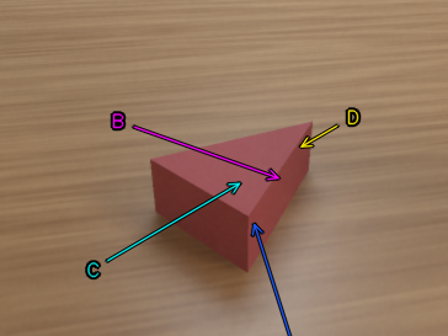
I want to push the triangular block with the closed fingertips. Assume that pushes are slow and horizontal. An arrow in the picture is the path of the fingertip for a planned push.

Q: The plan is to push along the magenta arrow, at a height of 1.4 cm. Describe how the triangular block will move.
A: It slides, and turns clockwise by about 30° (seen from above).
